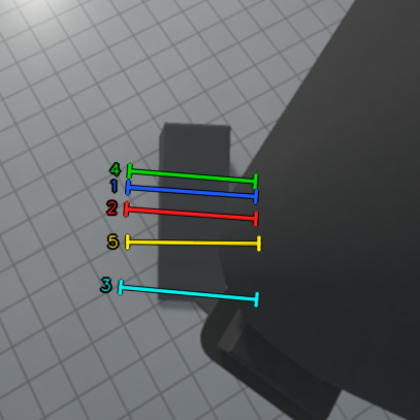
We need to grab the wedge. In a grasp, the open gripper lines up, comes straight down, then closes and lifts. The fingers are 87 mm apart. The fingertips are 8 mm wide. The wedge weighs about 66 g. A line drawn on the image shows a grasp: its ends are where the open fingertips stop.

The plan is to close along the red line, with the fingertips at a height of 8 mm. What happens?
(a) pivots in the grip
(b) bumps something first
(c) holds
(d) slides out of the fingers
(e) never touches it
c
